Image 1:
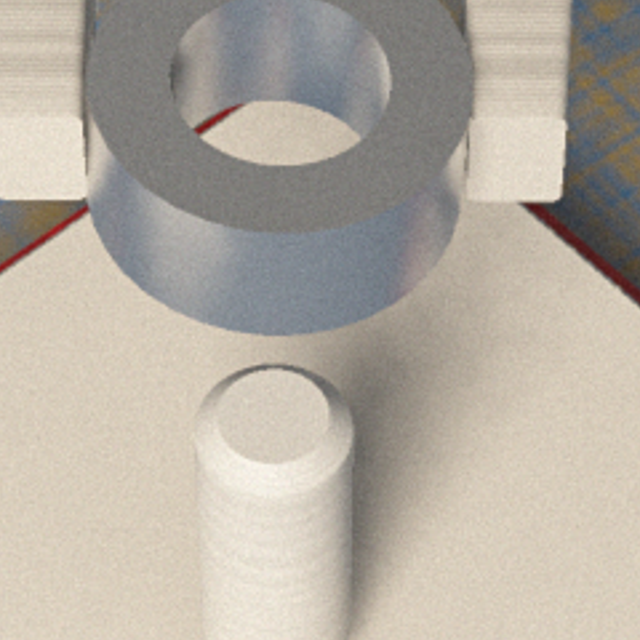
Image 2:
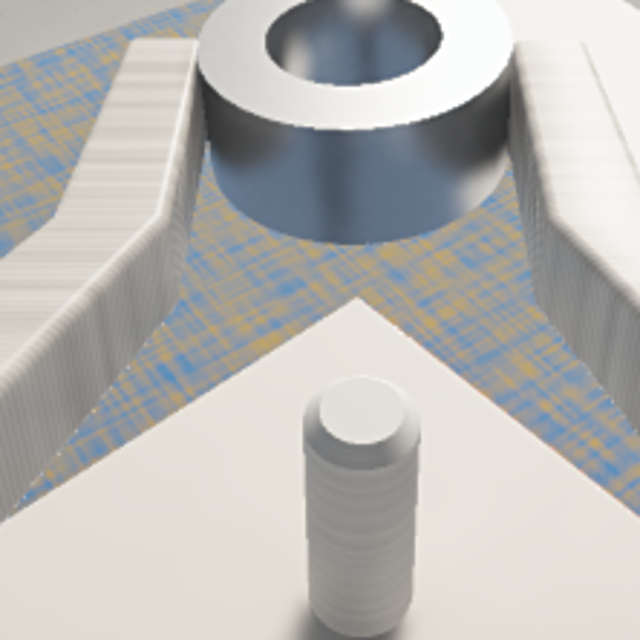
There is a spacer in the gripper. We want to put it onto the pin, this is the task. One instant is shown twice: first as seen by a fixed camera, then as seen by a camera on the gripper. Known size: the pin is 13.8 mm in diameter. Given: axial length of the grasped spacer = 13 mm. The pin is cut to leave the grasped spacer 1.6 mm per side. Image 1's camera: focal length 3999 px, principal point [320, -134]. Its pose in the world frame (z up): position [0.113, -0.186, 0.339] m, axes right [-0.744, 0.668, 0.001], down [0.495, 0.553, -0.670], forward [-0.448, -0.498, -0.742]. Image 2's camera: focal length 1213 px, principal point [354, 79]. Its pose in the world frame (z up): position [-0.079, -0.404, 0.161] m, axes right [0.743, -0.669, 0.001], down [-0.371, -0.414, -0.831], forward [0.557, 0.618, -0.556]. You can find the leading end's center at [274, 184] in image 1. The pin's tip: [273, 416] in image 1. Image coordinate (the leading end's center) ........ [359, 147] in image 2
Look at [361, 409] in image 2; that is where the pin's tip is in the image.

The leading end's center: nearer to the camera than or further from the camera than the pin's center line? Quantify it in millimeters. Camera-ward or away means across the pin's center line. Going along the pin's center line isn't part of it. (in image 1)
Nearer, 2.4 mm
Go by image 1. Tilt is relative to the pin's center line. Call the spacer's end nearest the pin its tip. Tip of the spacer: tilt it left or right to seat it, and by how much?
Right by 3°
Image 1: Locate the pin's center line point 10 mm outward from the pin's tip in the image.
[272, 349]
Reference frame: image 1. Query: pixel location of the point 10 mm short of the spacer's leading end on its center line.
[278, 104]
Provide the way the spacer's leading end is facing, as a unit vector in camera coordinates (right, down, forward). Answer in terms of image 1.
[-0.05, 0.67, 0.74]
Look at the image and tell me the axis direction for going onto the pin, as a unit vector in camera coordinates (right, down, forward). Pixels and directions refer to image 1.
[0.00, 0.67, 0.74]
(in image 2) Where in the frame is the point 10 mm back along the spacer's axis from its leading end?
[355, 64]
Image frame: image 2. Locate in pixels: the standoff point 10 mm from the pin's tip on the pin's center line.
[362, 348]
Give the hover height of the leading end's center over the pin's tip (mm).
35.9 mm
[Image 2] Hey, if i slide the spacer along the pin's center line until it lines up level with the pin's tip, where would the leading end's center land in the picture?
[358, 393]
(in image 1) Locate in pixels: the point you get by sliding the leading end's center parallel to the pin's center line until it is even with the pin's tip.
[277, 440]
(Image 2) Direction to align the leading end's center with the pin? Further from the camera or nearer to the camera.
Nearer
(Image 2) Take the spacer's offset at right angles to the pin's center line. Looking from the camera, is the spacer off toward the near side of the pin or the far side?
Far side
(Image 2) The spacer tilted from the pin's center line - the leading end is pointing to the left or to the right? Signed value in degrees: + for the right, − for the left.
+3
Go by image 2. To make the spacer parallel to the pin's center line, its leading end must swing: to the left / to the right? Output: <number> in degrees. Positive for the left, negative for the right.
+3
